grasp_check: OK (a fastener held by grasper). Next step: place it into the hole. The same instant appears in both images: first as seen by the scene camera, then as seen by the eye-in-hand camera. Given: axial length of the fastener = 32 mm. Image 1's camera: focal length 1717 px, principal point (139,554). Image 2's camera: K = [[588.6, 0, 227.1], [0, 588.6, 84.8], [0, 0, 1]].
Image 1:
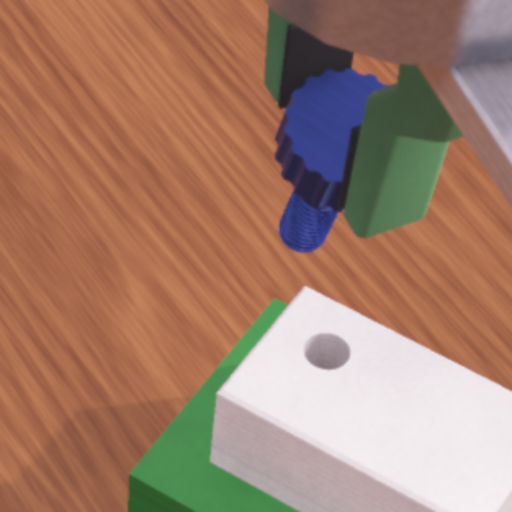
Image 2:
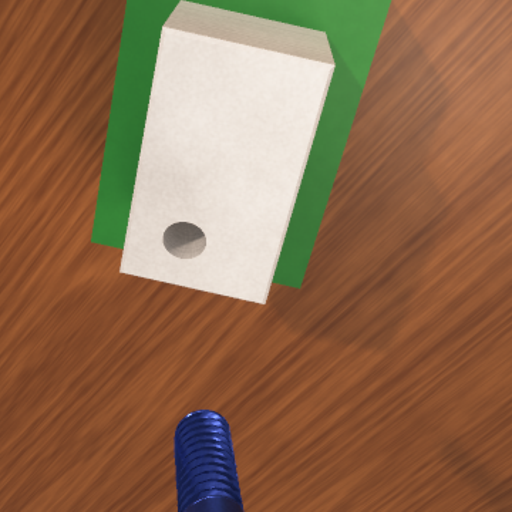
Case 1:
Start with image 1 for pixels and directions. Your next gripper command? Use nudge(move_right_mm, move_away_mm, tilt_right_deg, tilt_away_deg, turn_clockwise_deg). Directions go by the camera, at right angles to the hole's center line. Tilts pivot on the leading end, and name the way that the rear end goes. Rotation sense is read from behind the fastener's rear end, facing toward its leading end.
nudge(7.5, 6.1, -9, 14, 0)
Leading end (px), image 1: (301,231)
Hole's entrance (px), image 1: (327,351)
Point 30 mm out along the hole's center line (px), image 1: (348,236)
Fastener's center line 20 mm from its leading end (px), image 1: (331,168)
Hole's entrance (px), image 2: (184,240)
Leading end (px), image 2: (201,433)
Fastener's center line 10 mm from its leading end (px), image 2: (208,493)
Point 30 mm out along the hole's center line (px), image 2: (154,362)
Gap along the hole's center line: 35.9 mm
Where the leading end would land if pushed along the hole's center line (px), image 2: (223,268)
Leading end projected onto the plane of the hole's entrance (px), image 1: (280,371)
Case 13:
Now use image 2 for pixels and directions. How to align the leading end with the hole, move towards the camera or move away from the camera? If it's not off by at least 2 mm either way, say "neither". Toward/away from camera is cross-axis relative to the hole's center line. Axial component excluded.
Towards
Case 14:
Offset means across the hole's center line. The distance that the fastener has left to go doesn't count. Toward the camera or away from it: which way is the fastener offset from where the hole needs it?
Away
